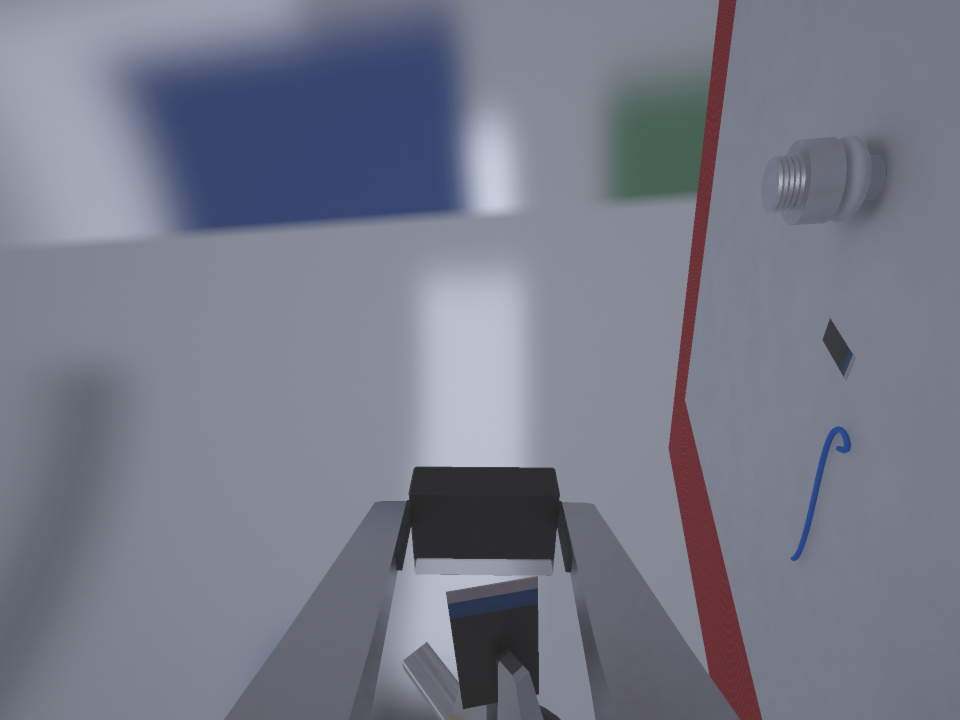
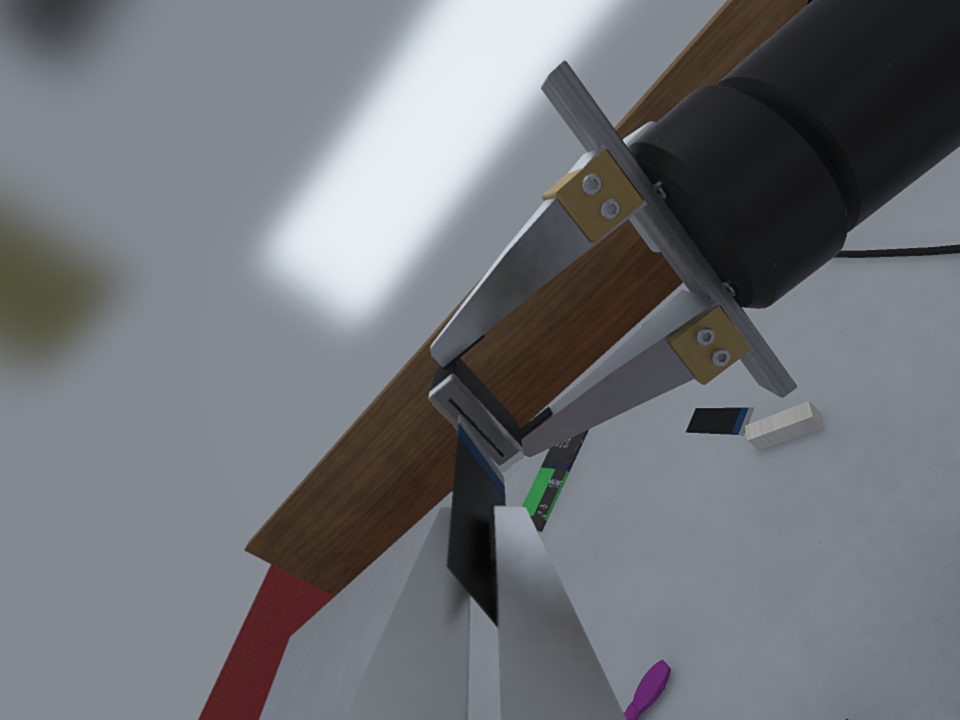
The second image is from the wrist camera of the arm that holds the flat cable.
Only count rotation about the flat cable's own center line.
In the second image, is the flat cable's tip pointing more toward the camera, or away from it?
Away

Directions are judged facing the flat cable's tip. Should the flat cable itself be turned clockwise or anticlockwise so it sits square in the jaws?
Anticlockwise
